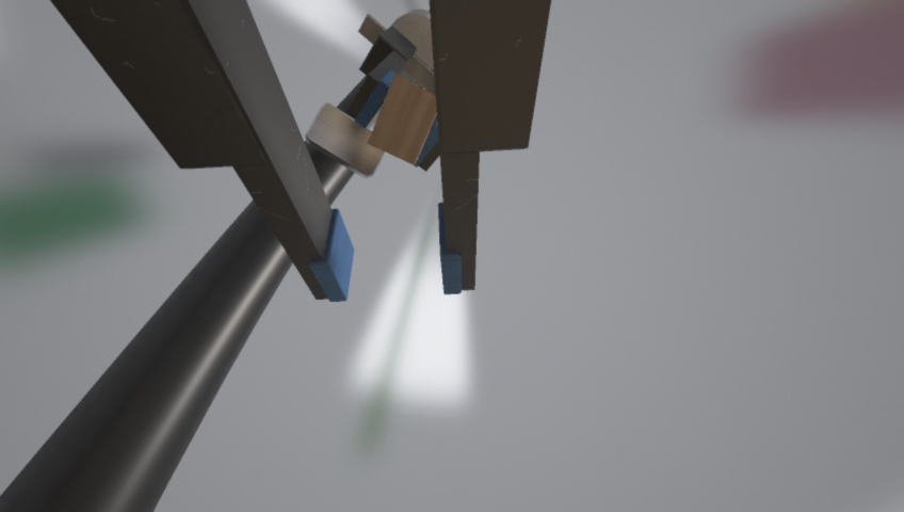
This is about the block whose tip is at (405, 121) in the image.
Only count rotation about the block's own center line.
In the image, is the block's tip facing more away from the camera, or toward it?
toward

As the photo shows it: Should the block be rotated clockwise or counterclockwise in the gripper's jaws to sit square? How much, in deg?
clockwise, 12°
